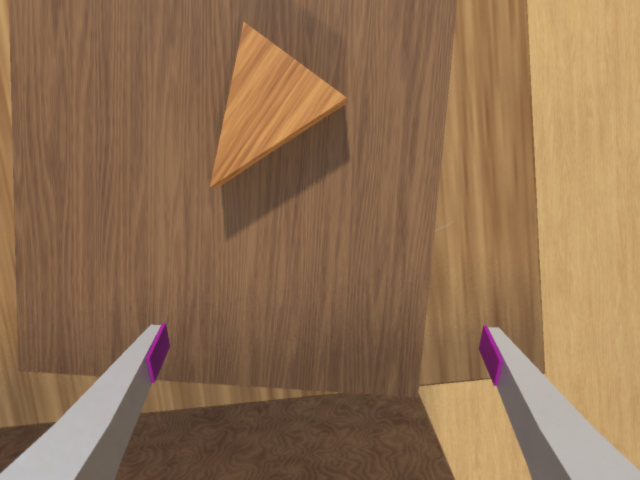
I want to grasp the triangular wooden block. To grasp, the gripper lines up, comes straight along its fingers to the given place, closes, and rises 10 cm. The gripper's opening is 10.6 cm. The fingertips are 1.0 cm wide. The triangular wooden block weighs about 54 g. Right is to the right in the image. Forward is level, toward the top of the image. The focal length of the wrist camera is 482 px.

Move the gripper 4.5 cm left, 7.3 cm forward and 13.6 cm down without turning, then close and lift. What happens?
It's held firmly, and lifts cleanly.
